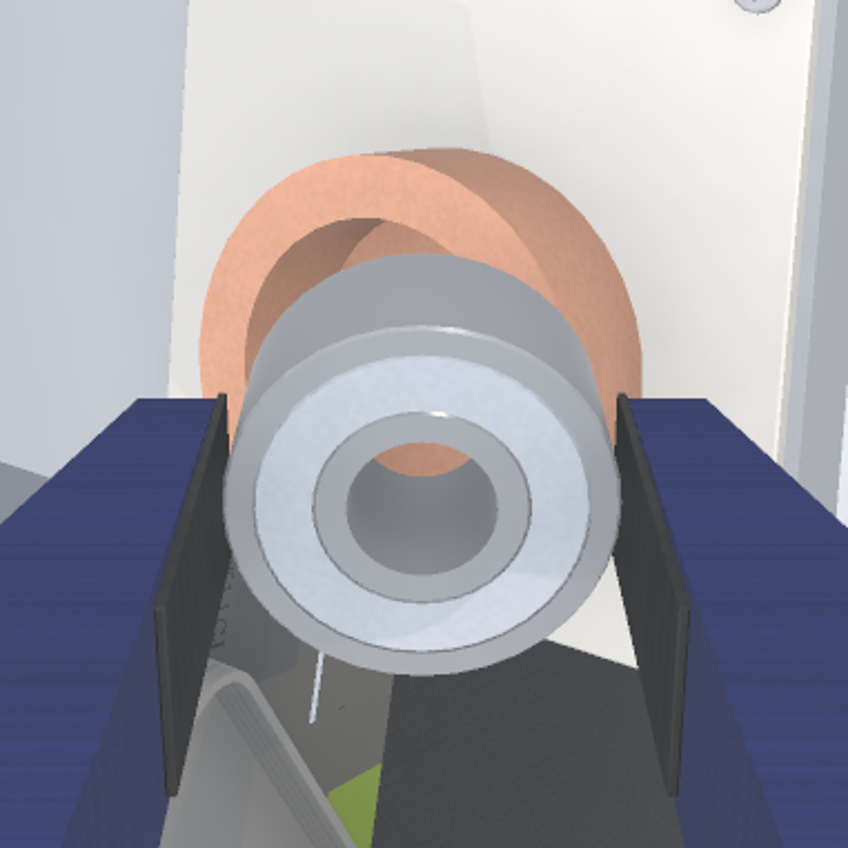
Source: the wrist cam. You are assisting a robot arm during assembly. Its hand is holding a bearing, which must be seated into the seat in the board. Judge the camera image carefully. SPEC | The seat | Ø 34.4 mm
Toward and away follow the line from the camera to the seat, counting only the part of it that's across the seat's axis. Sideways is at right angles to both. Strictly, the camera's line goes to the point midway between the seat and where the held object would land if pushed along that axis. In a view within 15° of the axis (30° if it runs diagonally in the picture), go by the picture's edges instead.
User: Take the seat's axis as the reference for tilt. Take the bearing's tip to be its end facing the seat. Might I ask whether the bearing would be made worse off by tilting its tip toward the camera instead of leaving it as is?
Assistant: No
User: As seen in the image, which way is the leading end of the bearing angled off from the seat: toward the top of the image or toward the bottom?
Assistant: top
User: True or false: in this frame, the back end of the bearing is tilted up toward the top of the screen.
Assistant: False
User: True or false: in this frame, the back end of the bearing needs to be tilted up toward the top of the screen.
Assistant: True
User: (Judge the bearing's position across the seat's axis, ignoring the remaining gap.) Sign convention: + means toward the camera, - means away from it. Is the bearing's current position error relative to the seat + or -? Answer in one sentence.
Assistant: The error is +.
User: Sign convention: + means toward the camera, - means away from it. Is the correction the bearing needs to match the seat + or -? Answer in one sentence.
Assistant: The correction is -.
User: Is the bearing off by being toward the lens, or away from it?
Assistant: Toward the lens, 11 mm.
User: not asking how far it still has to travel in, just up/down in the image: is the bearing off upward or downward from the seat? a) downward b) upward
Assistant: a
